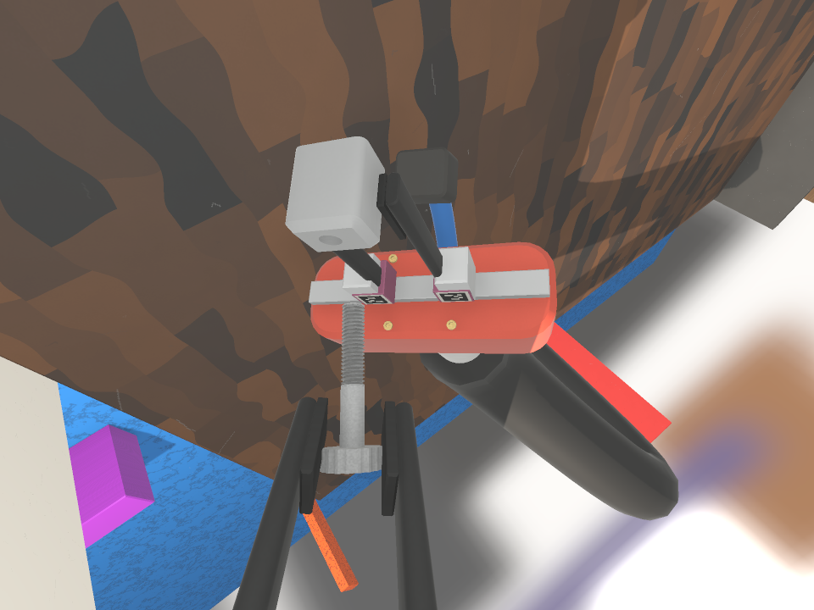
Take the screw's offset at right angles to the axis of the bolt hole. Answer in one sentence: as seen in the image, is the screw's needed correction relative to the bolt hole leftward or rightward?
Its needed correction is leftward.

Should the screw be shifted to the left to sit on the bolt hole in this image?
Yes

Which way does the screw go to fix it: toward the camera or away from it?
Away from the camera, 9 mm.

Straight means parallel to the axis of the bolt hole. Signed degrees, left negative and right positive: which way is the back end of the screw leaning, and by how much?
+4°

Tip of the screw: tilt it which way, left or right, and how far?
4° to the right

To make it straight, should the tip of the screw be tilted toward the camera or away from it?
The tip should be tilted 3° toward the camera.

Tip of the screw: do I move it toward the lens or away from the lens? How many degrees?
Toward the lens, 3°

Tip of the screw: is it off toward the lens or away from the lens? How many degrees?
Away from the lens, 3°
